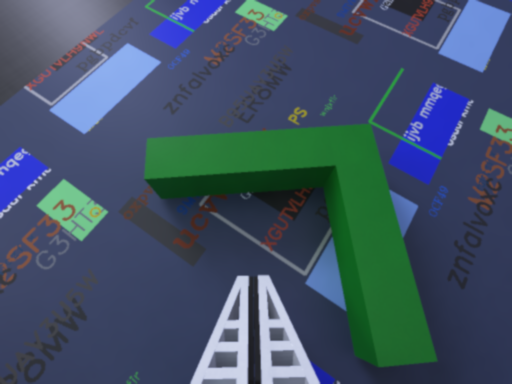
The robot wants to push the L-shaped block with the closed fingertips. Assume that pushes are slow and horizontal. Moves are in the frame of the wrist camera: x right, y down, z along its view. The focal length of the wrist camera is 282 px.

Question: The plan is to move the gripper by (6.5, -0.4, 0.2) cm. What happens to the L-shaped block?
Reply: It slides, and turns counterclockwise by about 30° (seen from above).

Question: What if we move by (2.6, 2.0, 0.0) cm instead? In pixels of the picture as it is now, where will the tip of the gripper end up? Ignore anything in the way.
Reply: (324, 338)

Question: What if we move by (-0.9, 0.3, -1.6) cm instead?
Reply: (225, 314)
